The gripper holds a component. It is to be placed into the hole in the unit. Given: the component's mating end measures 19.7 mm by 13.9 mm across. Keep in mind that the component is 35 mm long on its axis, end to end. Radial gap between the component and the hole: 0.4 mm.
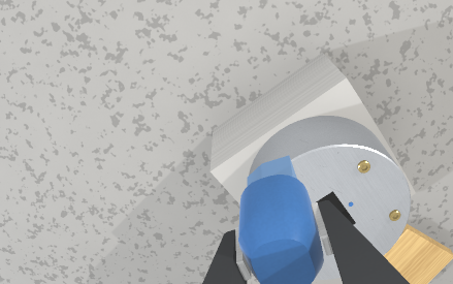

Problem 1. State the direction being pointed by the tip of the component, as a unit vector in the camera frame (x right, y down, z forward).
[0.05, -0.47, 0.88]

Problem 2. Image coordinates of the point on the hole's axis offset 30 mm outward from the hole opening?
(346, 264)

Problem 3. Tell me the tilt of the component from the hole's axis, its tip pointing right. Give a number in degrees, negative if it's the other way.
3

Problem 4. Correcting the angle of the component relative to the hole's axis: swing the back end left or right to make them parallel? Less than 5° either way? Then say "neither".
neither

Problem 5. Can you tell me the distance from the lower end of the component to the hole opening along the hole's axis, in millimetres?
31

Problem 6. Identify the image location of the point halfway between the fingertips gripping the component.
(279, 223)

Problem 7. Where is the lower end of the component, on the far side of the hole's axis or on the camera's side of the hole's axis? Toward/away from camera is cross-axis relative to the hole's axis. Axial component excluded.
Camera's side

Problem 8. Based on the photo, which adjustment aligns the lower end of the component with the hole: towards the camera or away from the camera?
Away

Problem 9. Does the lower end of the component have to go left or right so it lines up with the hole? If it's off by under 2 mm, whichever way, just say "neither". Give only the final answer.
Right

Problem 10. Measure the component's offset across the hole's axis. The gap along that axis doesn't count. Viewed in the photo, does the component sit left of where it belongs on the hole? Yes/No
Yes

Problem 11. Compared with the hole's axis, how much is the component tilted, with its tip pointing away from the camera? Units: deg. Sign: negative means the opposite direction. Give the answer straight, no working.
0

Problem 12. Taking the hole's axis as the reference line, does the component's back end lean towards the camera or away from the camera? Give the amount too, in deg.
0°

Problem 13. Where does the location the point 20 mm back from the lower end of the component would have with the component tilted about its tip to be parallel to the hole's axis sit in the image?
(284, 228)

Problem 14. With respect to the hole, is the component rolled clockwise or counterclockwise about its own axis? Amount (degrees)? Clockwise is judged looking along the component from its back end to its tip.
17° clockwise

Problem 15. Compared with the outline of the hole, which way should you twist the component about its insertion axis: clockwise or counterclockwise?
Twist it counterclockwise.

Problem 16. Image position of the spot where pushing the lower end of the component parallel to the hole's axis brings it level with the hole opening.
(267, 144)

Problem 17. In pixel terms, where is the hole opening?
(330, 216)

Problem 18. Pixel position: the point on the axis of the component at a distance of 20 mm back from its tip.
(280, 229)

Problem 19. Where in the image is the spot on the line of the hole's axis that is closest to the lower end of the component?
(347, 267)

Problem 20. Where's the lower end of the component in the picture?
(276, 188)
